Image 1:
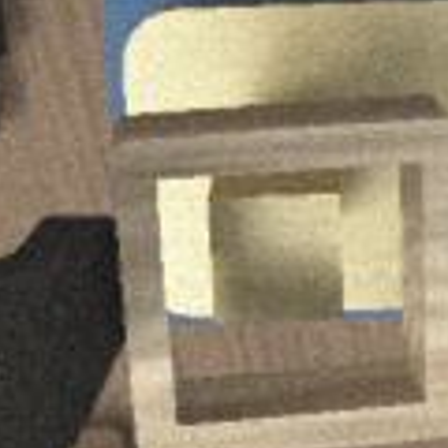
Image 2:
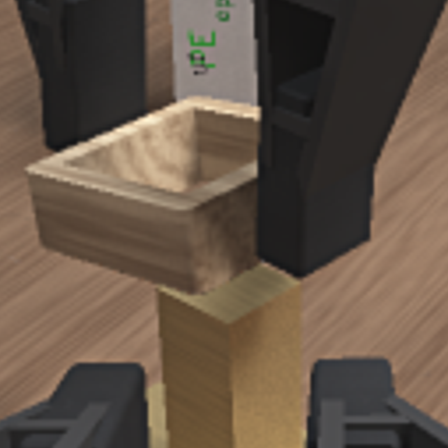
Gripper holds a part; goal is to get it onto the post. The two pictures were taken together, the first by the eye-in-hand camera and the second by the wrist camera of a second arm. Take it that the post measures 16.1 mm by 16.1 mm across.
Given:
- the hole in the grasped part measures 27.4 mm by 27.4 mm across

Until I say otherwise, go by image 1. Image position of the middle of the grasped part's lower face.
[282, 258]

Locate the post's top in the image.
[276, 259]

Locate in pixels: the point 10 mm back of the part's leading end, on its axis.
[293, 288]

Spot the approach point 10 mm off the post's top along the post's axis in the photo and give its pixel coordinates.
[273, 287]

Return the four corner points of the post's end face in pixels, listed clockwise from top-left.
[206, 198], [339, 194], [344, 319], [214, 323]

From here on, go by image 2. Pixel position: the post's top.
[228, 284]

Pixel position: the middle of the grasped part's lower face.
[201, 225]

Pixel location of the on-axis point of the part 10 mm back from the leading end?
[192, 163]

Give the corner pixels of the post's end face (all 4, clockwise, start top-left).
[155, 287], [227, 248], [300, 282], [229, 324]

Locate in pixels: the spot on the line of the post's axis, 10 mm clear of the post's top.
[226, 228]

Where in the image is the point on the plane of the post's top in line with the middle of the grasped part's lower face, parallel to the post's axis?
[204, 291]

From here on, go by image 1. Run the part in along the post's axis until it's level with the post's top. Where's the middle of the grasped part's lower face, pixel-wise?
[284, 228]

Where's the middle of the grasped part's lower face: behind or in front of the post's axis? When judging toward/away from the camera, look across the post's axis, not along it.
in front

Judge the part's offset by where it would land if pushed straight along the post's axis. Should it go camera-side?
No.

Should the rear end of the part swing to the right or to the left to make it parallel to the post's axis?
left

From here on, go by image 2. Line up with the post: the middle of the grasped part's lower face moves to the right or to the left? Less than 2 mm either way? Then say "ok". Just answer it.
right

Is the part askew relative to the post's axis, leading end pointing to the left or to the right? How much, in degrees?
right, 5 deg

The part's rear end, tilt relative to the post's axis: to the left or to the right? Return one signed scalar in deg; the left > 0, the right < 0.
5

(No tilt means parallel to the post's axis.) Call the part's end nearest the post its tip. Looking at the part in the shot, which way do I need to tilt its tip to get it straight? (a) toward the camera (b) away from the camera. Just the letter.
b
